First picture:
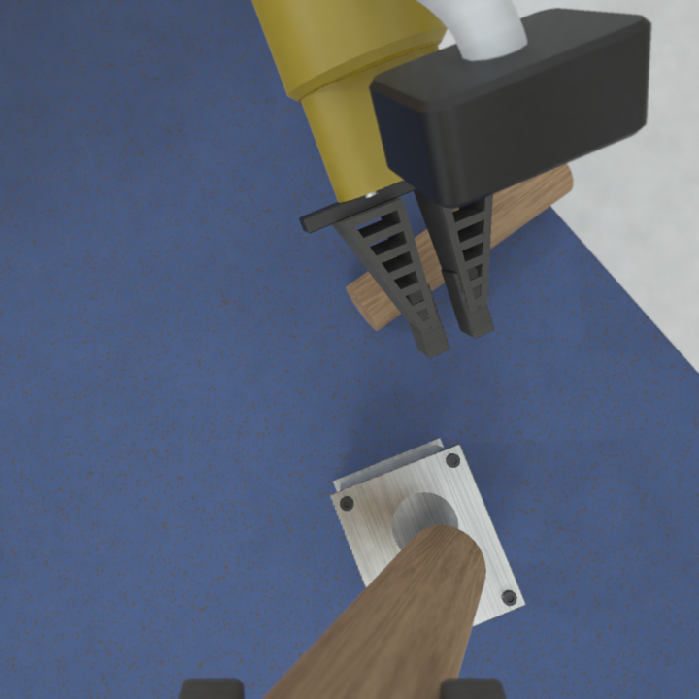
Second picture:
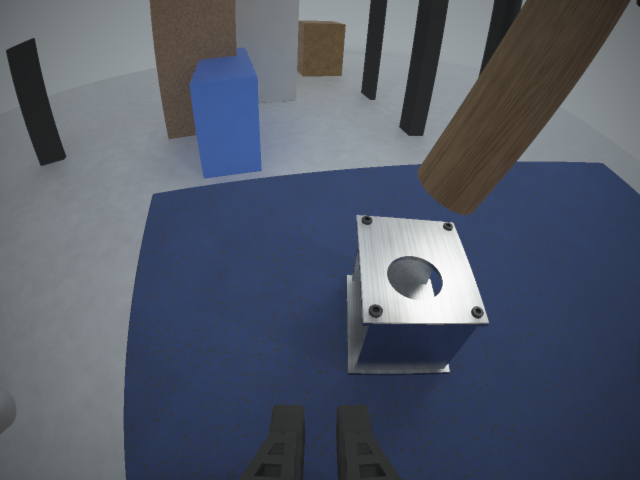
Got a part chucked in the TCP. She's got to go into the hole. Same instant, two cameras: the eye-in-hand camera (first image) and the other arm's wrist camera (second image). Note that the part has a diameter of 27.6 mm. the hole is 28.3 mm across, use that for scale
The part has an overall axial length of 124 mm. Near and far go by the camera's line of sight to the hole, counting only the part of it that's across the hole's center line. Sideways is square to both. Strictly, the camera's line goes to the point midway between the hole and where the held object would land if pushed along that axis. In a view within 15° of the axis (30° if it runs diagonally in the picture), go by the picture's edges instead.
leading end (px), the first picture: (444, 566)
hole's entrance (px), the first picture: (425, 526)
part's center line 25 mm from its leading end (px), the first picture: (431, 588)
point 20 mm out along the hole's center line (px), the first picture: (432, 536)
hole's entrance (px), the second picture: (415, 276)
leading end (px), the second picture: (447, 188)
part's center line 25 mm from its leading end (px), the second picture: (483, 140)
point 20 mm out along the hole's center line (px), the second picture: (427, 246)
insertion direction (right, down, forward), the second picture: [-0.05, 0.73, 0.68]
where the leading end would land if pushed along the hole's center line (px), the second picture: (417, 271)
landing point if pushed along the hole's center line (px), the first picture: (424, 536)
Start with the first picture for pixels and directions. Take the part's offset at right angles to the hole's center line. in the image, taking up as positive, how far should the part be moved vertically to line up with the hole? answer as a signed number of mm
+4.0 mm
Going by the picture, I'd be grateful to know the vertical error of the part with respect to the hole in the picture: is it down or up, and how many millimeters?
Down, 4.0 mm
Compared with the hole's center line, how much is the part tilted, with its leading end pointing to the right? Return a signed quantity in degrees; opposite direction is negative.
+17.9
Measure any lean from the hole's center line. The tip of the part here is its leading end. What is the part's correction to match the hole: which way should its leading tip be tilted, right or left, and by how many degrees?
Left, 17.9 degrees
